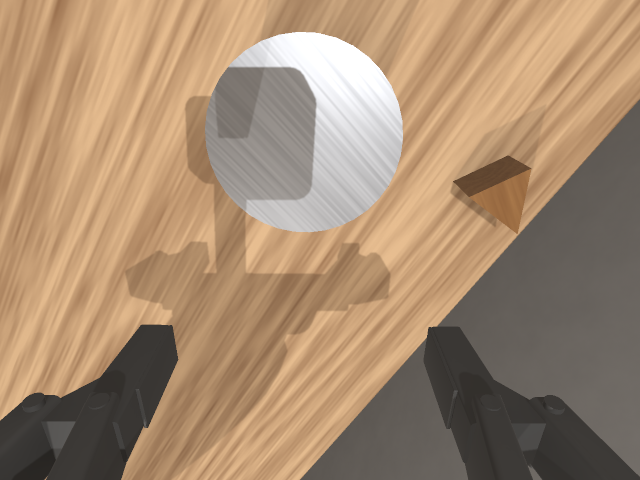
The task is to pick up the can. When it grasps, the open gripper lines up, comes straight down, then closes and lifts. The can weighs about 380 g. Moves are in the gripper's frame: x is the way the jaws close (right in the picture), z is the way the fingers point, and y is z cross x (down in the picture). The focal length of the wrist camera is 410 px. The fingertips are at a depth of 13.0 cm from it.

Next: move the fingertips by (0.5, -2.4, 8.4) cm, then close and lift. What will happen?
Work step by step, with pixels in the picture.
Open fingertips: (234, 187) and (399, 189)
Their height above the table: 7.7 cm
Way in: clear.
The fingers overlap it by 3.3 cm from their tips.
They meet a corner or a slope.
That's too steep for friction to hold.
Answer: It slips out as the fingers close.
